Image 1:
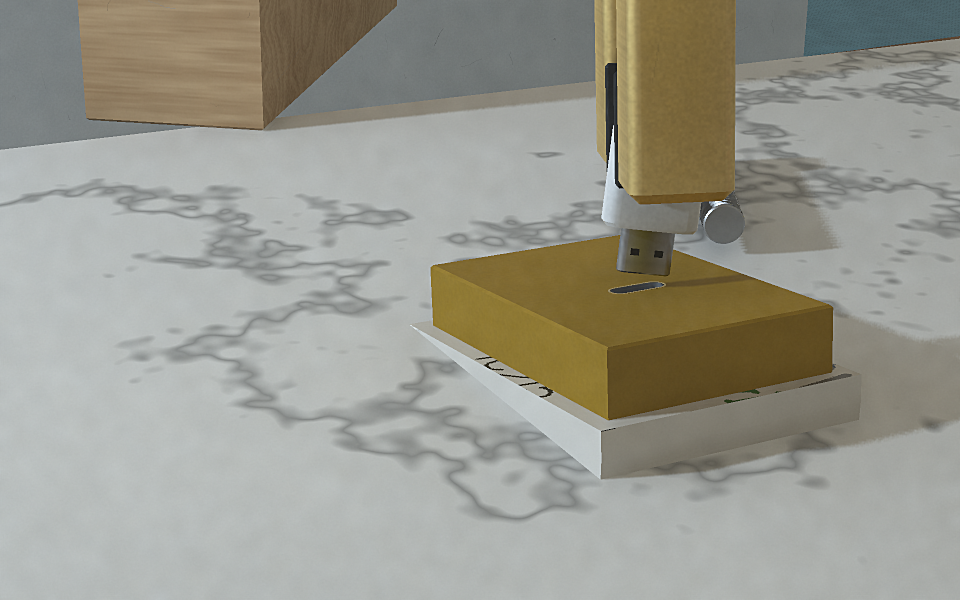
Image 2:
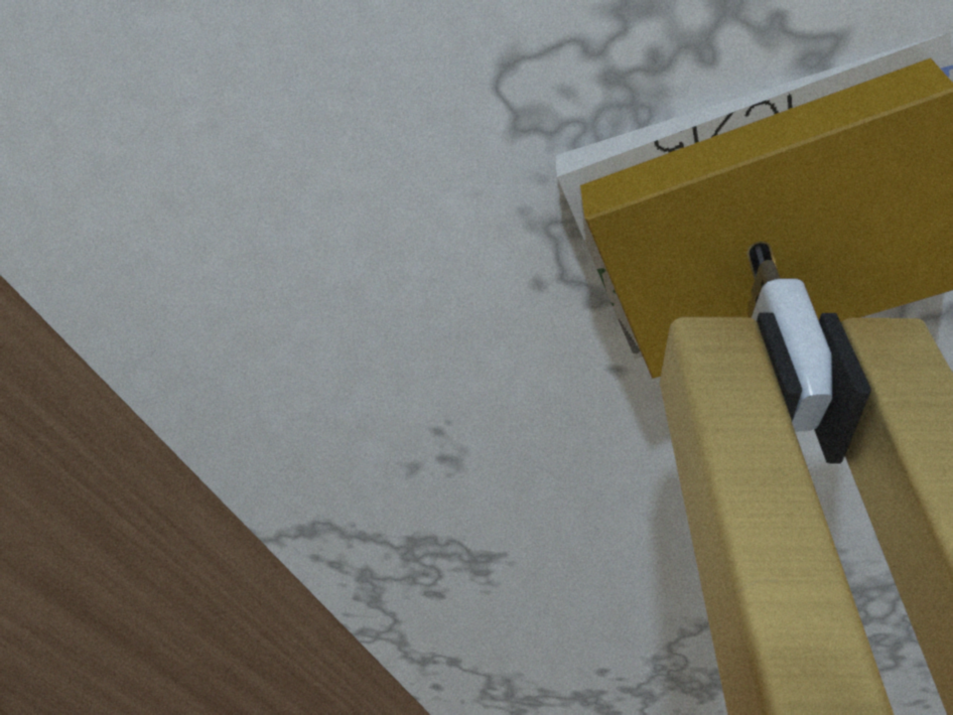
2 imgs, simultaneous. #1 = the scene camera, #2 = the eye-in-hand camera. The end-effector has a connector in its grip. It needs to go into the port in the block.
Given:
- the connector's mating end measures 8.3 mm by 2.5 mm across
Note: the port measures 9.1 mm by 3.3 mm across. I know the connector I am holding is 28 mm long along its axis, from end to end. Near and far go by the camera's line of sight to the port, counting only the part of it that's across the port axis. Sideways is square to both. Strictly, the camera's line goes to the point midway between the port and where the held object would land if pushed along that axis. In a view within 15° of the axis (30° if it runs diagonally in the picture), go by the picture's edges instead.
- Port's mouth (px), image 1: (637, 287)
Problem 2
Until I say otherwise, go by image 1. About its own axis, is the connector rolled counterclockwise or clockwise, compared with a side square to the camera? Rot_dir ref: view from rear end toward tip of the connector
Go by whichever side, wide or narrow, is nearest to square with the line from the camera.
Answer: Counterclockwise
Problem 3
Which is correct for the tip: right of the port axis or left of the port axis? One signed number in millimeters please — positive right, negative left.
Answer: +0.9
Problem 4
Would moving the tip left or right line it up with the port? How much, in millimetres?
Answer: Left, 0.9 mm
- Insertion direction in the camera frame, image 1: [0.04, 0.96, 0.26]
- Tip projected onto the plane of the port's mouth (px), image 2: (759, 268)
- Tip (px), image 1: (642, 273)
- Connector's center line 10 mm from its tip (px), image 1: (651, 208)
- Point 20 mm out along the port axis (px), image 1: (635, 159)
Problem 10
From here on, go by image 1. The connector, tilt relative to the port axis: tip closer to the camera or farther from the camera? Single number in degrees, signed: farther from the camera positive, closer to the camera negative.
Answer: -5
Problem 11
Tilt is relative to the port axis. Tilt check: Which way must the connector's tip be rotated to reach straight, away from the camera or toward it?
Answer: The tip must be rotated 5° away from the camera.
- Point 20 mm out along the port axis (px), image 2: (793, 343)
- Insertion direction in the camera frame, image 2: [0.01, -0.66, 0.75]
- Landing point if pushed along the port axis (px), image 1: (642, 288)
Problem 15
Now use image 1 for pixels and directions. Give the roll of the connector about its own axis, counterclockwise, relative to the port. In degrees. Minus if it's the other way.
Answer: -23
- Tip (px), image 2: (762, 277)
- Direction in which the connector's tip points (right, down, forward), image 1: [-0.11, 0.97, 0.20]
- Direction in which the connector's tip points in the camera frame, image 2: [-0.05, -0.77, 0.64]
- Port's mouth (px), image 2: (762, 264)
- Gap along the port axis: 2.4 mm
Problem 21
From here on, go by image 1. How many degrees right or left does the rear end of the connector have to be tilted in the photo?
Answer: 8° left.
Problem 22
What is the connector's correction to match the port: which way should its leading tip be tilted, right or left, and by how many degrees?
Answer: Right, 8 degrees
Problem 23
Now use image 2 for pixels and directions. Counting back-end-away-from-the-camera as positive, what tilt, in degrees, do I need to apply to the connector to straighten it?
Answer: -9 degrees
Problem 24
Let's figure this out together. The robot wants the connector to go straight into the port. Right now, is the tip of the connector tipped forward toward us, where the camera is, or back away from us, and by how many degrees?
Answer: Forward toward us, 9 degrees.
